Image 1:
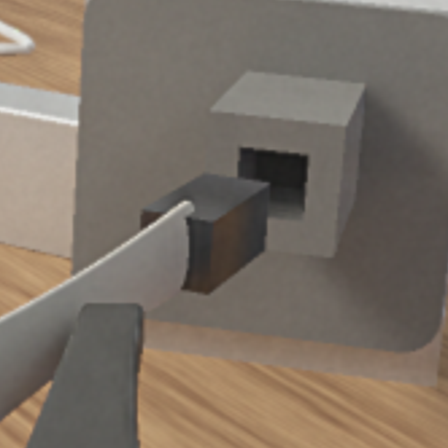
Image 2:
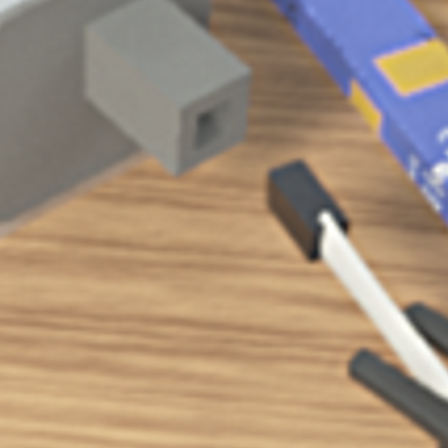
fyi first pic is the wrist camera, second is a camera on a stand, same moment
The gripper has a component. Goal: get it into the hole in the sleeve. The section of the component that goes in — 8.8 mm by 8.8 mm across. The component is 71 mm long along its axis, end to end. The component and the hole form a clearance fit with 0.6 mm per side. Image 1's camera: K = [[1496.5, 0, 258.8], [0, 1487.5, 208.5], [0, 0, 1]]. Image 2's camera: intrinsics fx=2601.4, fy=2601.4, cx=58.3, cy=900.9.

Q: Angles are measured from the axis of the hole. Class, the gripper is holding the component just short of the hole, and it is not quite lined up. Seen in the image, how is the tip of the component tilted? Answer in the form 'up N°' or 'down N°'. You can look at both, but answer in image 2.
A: up 9°

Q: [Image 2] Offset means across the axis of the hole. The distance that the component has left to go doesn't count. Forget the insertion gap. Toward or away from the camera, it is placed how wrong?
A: Too much toward the camera

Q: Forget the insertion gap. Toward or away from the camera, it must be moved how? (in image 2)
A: Away from the camera

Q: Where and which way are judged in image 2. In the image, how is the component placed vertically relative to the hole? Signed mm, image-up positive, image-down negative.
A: +1.0 mm

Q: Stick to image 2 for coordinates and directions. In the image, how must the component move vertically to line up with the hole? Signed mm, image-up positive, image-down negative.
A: -1.0 mm

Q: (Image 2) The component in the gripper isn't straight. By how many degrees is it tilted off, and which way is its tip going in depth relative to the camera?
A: 6°, tip away from the camera

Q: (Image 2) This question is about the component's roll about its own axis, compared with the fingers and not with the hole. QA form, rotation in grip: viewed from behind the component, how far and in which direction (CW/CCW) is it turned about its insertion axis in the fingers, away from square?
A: 4° CW

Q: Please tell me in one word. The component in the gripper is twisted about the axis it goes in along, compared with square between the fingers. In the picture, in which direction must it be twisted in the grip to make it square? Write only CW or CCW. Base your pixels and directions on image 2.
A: CCW

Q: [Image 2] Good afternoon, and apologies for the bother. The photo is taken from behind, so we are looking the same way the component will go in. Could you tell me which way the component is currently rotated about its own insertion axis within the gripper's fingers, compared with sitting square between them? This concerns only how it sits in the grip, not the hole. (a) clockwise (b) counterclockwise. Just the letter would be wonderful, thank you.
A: a
